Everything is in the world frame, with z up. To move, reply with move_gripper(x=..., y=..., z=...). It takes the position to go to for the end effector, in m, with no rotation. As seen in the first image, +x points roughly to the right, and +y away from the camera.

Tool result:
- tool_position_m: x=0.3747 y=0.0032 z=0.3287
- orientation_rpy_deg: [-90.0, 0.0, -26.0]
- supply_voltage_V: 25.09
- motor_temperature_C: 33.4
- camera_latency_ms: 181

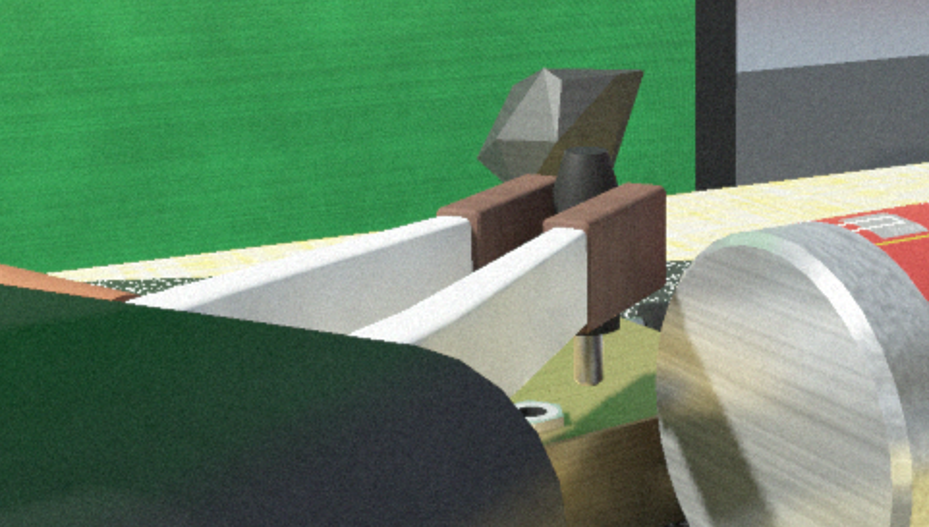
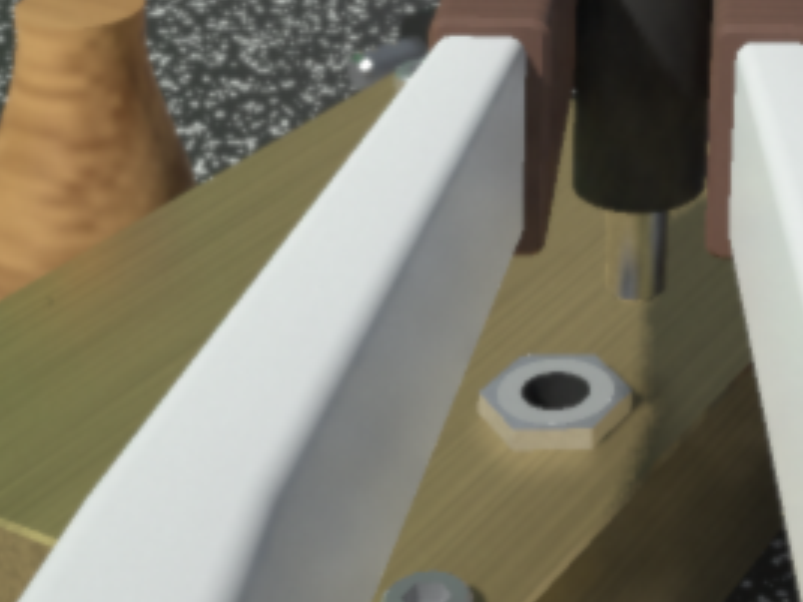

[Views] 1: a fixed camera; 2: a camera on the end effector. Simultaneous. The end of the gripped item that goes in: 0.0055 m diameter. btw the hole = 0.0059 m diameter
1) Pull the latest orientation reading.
[-90.0, 0.0, -26.0]
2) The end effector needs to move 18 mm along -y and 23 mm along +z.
move_gripper(x=0.3747, y=-0.0148, z=0.3517)
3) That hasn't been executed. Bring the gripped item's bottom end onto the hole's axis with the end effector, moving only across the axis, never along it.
move_gripper(x=0.3642, y=-0.0042, z=0.3287)
